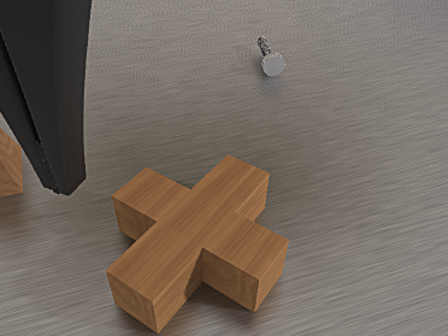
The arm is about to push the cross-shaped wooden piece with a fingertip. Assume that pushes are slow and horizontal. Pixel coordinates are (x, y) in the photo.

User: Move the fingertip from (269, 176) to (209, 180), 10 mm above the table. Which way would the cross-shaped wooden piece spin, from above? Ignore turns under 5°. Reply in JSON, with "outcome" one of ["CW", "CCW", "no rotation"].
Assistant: {"outcome": "CCW"}
